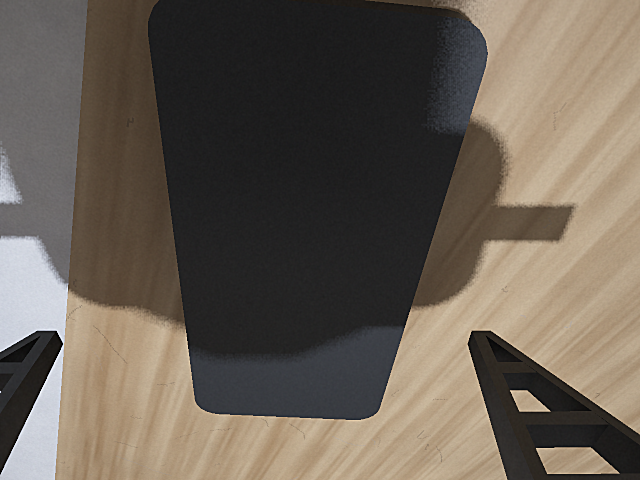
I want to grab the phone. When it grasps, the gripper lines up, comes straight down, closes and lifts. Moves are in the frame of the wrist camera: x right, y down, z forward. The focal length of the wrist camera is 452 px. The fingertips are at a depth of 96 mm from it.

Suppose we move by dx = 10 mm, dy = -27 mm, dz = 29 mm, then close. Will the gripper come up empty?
No

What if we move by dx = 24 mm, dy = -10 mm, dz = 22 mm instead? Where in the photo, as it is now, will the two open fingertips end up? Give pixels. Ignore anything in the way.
(200, 278) and (531, 279)

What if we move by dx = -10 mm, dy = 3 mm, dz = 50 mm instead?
(116, 313) and (386, 313)

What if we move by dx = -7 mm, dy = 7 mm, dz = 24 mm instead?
(84, 342) and (413, 342)

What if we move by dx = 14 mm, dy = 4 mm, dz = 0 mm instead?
(125, 356) and (533, 356)

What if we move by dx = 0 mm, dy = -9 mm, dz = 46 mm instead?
(144, 276) and (421, 276)

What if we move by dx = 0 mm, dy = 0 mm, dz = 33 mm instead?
(126, 313) and (431, 313)
